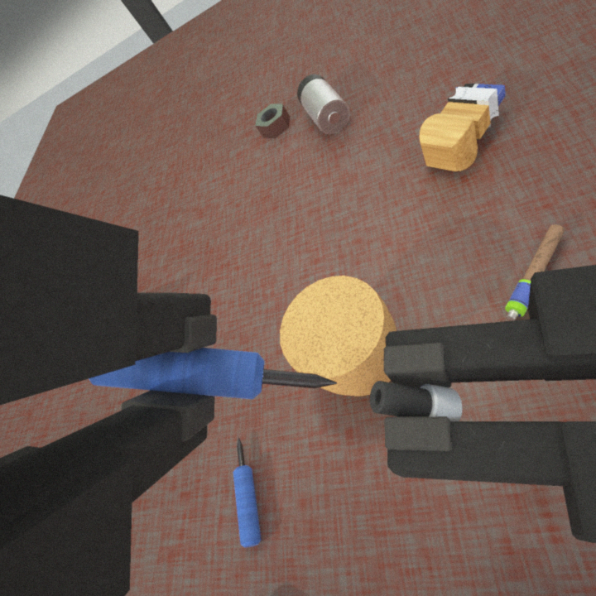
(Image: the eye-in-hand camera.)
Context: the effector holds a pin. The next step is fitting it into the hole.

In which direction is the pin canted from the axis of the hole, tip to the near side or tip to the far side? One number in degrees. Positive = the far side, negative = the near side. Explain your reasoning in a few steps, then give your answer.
If it were straight, the pin would be seen about 69° from end-on
It's seen about 81° from end-on
Its rear end leans 81 - 69 = 12° to the far side, so its tip points to the near side
Answer: -12

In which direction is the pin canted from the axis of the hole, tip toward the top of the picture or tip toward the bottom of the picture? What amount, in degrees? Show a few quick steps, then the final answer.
Tip at [336, 383]
50 mm back along its center line: [149, 366]
If it were straight, that would be at [144, 349]
The difference has a component of 15.4 px toward the bottom of the picture
At about 4.05 px/mm, that's 15.4 / 4.05 = 3.8 mm
Its rear end leans asin(3.8 / 50) = 4° that way, so its tip points toward the top of the picture
Answer: up, 4°
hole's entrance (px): [376, 396]
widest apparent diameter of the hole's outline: 15 px
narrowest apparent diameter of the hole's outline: 7 px
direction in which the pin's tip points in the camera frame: [0.99, 0.10, 0.05]
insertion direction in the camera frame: [0.95, 0.21, 0.24]
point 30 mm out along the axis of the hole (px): [272, 379]
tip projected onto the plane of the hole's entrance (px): [378, 390]
